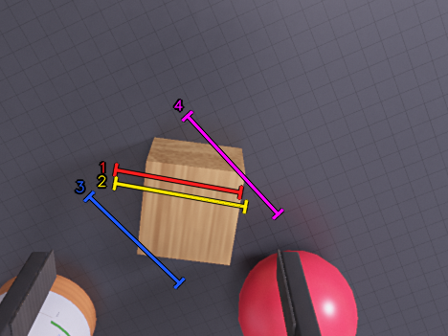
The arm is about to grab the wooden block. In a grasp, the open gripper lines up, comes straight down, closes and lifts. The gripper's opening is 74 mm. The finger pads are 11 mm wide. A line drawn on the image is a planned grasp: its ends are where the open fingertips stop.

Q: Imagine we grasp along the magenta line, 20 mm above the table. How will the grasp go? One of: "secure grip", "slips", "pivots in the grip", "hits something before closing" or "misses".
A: slips
